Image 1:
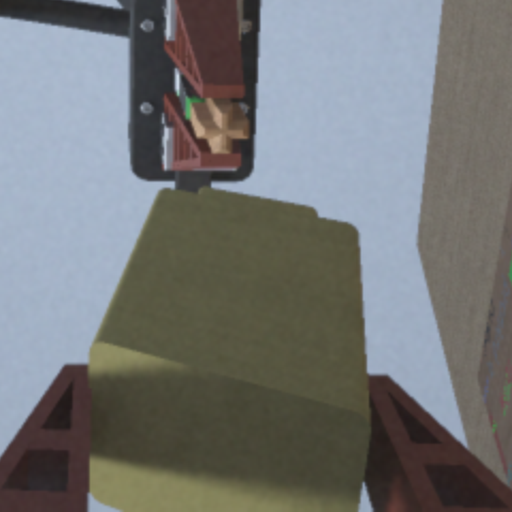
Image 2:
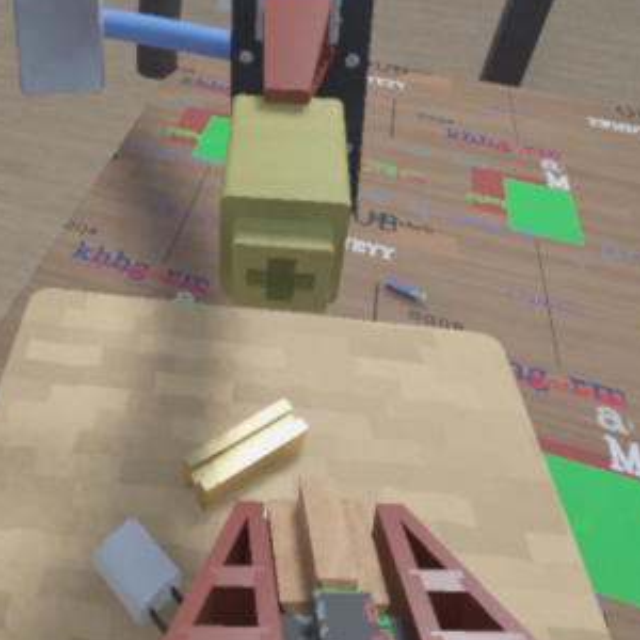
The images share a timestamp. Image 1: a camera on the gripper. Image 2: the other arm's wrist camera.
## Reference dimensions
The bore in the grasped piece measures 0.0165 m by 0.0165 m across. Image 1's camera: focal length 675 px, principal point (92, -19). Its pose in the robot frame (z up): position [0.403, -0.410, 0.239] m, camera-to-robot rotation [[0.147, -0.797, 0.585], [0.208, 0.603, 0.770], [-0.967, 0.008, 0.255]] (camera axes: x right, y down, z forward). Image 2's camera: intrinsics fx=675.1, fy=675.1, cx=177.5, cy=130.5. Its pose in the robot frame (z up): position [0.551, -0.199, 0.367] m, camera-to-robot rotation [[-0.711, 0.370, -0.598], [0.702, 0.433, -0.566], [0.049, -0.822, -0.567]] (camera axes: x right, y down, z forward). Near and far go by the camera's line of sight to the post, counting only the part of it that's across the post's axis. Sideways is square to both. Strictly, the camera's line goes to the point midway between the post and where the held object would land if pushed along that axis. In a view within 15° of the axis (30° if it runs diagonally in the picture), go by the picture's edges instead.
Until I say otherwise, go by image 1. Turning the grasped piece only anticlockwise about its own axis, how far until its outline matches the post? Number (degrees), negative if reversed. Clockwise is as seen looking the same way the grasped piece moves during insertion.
1

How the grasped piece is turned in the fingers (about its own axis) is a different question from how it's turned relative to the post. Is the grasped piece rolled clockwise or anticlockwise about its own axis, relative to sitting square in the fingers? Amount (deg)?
1 deg anticlockwise

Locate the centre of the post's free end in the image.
(224, 132)

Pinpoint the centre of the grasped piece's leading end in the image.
(253, 245)

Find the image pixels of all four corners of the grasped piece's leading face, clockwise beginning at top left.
(199, 184), (319, 207), (307, 306), (193, 280)

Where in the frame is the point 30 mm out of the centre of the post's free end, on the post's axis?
(244, 176)

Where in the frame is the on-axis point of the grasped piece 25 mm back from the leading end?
(238, 332)

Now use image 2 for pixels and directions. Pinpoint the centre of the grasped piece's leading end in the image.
(280, 280)

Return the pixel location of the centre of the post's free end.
(311, 502)

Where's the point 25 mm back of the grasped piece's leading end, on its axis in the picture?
(282, 208)

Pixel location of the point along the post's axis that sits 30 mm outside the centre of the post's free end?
(287, 376)

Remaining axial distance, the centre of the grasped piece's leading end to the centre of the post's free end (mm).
59.5 mm

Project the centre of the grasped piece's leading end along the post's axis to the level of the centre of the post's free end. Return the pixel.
(324, 485)

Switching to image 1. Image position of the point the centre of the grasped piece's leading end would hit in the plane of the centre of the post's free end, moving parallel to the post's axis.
(210, 137)
